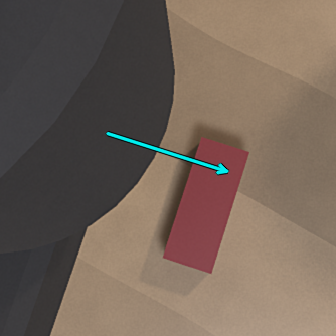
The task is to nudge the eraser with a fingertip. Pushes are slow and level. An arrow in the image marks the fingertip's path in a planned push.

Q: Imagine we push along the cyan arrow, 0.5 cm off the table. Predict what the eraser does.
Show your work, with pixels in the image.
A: The push goes from [107, 133] to [226, 171].
In the image, it goes mostly right.
The center of mass is at [206, 204].
The push's line passes above the center of mass.
Pushing right, above the center of mass, turns it clockwise.
Answer: It slides, and turns clockwise by about 35° (seen from above).
